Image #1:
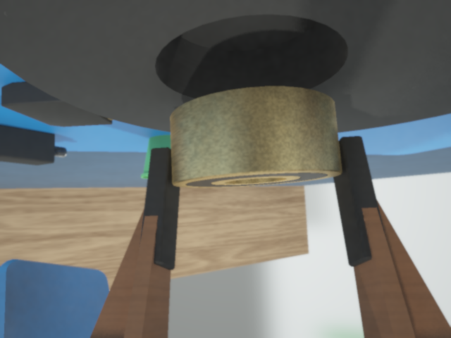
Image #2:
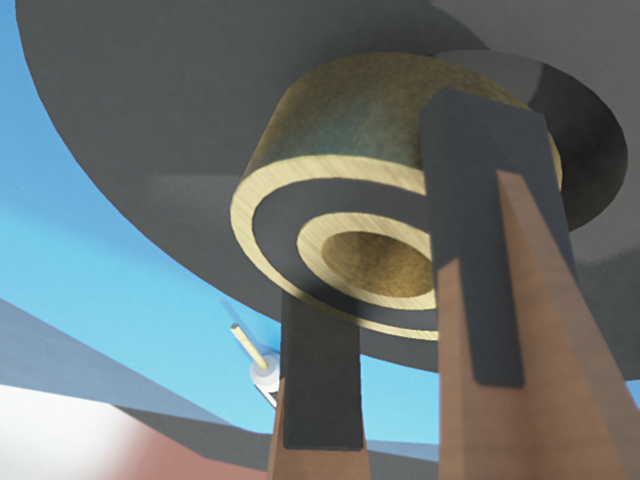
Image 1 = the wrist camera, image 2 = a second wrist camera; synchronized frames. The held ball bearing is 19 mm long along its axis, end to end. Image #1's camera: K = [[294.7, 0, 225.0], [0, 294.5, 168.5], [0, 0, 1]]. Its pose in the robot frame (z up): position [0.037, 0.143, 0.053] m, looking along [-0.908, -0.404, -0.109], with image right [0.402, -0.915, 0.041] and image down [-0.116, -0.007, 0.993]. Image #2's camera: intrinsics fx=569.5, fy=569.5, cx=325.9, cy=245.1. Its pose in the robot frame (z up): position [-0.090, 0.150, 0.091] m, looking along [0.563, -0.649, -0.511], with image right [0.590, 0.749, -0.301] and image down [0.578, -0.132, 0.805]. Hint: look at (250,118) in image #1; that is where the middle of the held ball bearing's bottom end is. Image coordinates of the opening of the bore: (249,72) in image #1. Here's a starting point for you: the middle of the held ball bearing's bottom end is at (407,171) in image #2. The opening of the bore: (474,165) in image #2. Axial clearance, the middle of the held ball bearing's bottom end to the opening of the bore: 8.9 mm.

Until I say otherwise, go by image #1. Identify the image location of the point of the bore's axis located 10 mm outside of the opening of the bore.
(251,109)
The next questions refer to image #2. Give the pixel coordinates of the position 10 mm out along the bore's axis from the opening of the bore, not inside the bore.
(464,209)
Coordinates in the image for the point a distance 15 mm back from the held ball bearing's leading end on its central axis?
(384,246)
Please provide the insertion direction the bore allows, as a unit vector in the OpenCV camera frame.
[0.30, -0.81, 0.51]
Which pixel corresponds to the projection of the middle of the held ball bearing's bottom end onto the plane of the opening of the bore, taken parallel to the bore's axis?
(419,133)
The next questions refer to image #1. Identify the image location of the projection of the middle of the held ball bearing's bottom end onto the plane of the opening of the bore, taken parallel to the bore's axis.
(249,89)
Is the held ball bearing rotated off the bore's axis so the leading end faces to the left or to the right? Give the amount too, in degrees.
Left, 1.2°
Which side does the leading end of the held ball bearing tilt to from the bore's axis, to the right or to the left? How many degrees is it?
Left, 1.2°
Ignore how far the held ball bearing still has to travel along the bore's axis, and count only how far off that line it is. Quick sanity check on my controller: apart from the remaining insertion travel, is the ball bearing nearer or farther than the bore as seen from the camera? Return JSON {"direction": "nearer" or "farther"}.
{"direction": "farther"}
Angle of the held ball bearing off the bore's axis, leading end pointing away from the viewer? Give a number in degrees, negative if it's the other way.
0.5
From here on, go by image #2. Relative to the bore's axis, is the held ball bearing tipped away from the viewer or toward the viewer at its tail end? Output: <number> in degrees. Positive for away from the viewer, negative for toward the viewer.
1.3
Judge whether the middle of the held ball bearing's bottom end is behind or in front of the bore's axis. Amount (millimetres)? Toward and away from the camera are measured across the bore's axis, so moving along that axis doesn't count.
In front, 4.6 mm
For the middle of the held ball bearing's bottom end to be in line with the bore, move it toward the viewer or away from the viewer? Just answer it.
Away
